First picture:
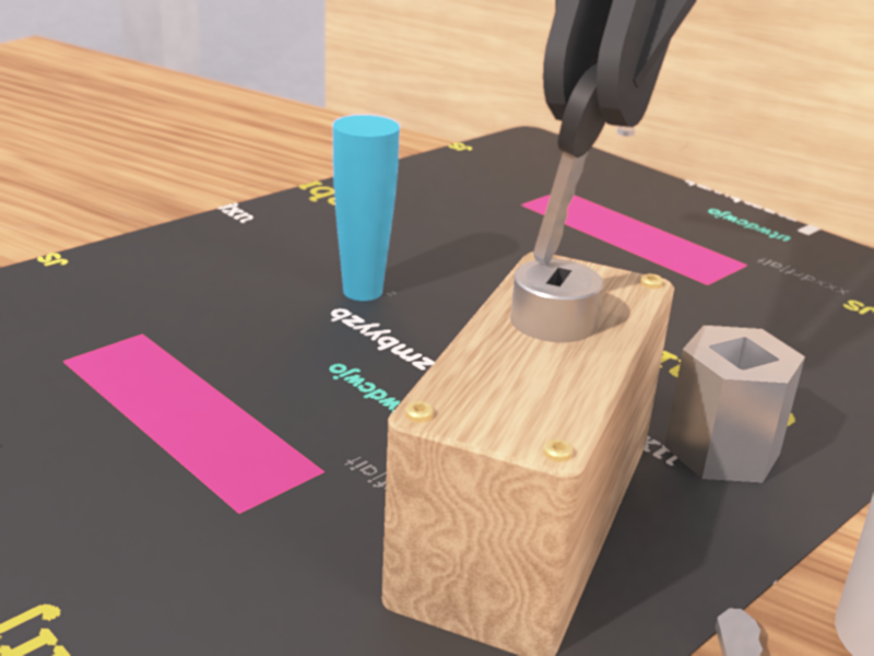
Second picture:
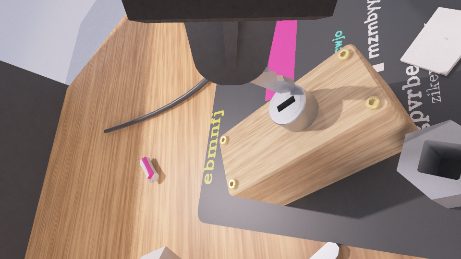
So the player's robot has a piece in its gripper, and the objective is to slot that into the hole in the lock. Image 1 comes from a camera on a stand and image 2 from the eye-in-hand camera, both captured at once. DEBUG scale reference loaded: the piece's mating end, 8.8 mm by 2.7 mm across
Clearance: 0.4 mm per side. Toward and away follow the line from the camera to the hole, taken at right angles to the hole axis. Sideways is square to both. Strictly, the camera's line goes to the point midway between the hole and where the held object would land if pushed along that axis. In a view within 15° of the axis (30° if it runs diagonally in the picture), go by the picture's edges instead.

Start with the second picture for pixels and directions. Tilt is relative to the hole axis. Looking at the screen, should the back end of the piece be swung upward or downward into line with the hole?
upward
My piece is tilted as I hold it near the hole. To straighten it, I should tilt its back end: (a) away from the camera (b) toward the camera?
a
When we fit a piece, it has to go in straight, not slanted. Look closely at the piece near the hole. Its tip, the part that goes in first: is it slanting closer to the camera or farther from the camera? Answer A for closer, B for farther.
B
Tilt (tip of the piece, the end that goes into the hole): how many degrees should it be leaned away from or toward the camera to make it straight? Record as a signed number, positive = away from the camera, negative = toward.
-8°
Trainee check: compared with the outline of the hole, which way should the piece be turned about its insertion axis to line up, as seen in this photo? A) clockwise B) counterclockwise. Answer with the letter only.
B
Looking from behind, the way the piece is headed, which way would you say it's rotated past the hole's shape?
Clockwise.
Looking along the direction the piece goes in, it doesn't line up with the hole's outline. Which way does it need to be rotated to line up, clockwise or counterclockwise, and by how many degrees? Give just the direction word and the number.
counterclockwise 7
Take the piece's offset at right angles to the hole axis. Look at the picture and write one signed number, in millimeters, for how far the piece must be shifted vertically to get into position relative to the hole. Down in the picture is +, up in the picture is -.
+7 mm
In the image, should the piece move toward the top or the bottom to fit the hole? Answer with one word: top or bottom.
bottom
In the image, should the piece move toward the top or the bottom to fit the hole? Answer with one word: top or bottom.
bottom
